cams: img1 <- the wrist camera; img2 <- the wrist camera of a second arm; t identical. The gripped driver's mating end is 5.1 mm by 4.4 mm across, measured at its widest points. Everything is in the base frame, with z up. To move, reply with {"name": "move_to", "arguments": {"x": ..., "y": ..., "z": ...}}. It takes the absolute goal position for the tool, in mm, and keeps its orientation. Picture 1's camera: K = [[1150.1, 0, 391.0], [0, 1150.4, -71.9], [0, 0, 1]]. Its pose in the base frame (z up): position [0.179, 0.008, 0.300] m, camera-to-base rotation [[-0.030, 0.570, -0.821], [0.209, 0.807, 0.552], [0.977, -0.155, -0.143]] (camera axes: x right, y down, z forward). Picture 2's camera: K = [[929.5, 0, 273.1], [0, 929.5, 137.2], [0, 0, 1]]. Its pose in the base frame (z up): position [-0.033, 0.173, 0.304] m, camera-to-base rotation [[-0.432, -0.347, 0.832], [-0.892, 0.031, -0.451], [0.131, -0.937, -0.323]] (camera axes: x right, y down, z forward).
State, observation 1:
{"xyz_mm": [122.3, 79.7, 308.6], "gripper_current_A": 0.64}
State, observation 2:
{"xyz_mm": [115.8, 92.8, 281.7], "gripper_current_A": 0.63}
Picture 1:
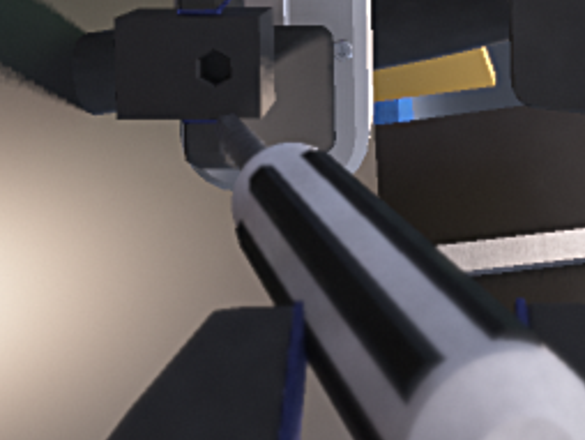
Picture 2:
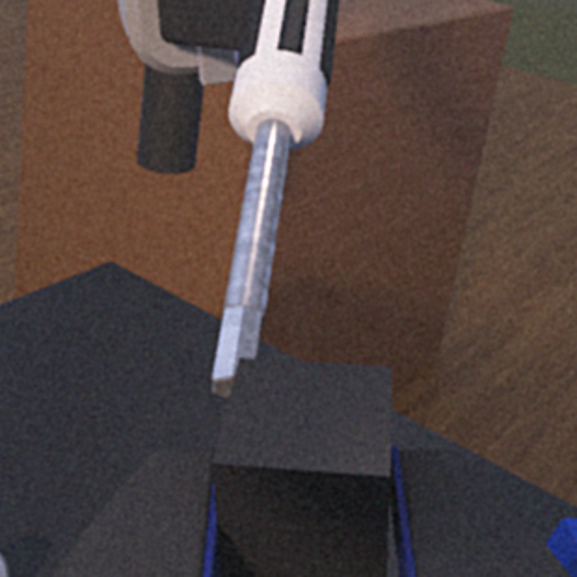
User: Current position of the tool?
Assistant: [115.8, 92.8, 281.7]

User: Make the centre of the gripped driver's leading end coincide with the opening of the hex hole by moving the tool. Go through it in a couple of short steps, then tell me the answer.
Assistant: Now at [115.8, 92.8, 281.7]
Move by [-5.9, -7.8, -1.0]
x: 115.8 - 5.9 = 109.9
y: 92.8 - 7.8 = 85.0
z: 281.7 - 1.0 = 280.7
So: {"name": "move_to", "arguments": {"x": 109.9, "y": 85.0, "z": 280.7}}
